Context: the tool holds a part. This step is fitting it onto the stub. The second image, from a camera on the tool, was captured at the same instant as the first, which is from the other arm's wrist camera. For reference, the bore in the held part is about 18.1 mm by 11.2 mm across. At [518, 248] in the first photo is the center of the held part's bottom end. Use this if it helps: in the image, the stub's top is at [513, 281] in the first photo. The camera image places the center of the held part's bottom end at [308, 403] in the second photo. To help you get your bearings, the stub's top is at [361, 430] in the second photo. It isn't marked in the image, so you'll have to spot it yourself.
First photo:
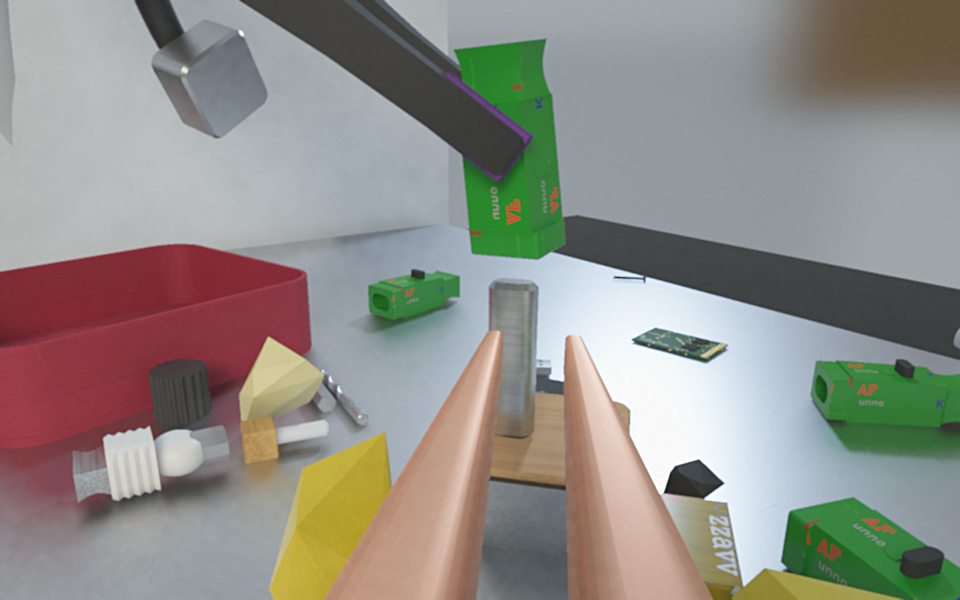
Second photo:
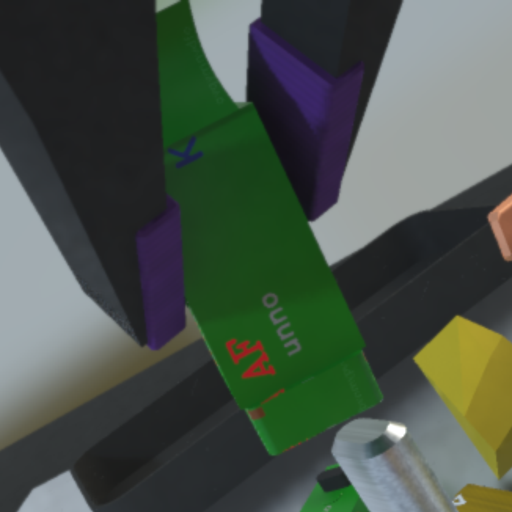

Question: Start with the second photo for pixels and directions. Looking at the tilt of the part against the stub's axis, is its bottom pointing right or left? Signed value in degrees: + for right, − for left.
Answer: -7
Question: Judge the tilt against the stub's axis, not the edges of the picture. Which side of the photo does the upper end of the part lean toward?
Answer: The right.
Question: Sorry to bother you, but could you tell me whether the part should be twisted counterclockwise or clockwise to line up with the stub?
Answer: Counterclockwise
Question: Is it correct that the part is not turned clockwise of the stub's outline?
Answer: No
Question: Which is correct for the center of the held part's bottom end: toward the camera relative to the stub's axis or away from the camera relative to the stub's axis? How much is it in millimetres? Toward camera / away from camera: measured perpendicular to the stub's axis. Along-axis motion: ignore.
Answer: Toward, 1.8 mm
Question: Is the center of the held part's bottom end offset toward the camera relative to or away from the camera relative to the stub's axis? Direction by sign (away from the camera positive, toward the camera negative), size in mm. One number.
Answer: -1.8
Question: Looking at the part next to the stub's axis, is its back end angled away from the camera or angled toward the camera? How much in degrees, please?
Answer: Toward, 3°
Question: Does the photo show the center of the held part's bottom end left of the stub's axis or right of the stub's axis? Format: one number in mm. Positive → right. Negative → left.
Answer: -5.2
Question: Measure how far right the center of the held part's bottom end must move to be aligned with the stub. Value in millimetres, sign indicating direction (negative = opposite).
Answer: 5.2
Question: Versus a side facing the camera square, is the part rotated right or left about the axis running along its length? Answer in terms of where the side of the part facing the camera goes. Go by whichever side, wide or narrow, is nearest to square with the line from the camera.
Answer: Right
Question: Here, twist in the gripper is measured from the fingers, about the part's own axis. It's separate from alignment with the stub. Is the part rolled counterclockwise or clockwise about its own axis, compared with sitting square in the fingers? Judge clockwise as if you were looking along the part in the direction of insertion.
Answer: Clockwise
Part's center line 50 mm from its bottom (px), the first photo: [504, 98]
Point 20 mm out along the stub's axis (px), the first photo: [515, 223]
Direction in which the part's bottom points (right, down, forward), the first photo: [0.11, 0.93, 0.35]
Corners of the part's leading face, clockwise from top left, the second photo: [242, 405], [339, 355], [386, 400], [271, 458]
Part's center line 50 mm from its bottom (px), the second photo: [178, 132]
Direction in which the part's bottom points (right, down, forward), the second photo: [0.43, 0.84, 0.31]
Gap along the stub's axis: 10.1 mm
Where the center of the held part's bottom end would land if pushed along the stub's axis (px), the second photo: [338, 449]
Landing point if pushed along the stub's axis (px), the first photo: [517, 277]
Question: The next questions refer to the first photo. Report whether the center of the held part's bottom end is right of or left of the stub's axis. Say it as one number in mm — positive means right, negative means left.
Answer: 1.4
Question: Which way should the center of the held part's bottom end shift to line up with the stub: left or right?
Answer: Left
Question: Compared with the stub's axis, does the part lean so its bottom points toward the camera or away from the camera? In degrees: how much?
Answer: Away, 4°
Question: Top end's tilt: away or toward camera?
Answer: toward
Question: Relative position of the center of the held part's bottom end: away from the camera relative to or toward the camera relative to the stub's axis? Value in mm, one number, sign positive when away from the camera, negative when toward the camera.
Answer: 5.3
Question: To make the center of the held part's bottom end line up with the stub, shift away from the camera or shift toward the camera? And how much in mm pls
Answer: Toward, 5.3 mm
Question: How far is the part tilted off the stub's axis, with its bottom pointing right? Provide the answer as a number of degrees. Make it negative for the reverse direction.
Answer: 6
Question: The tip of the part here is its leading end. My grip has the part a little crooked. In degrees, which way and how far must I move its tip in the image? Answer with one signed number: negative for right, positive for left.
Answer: 6°
